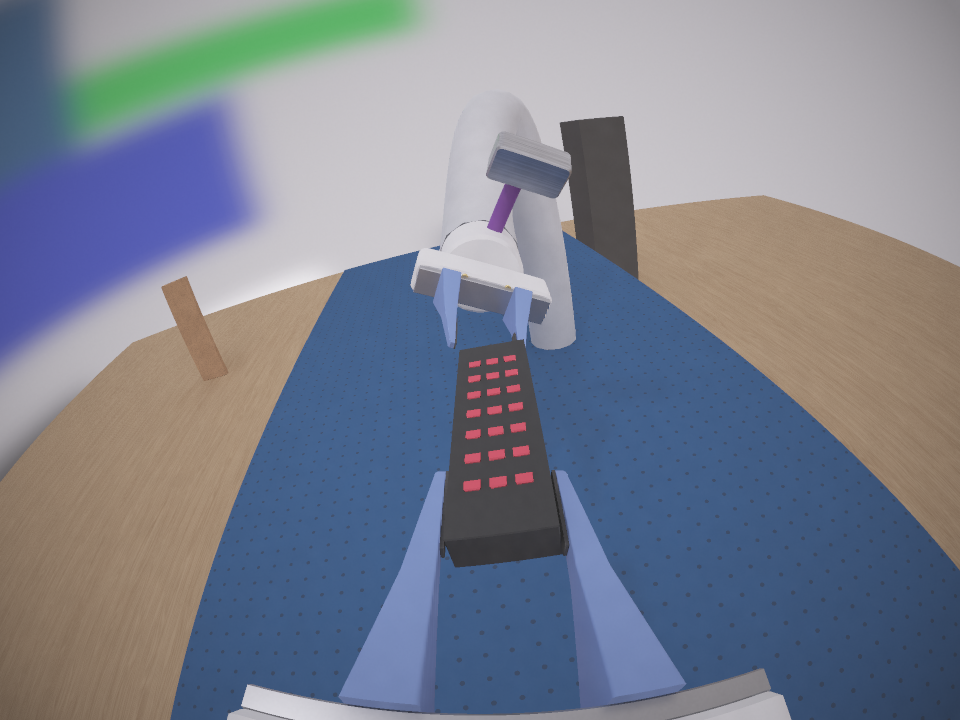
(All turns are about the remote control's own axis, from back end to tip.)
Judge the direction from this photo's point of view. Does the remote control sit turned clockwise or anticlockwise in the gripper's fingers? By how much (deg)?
11° anticlockwise
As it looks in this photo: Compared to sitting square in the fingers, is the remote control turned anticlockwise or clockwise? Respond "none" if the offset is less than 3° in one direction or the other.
anticlockwise
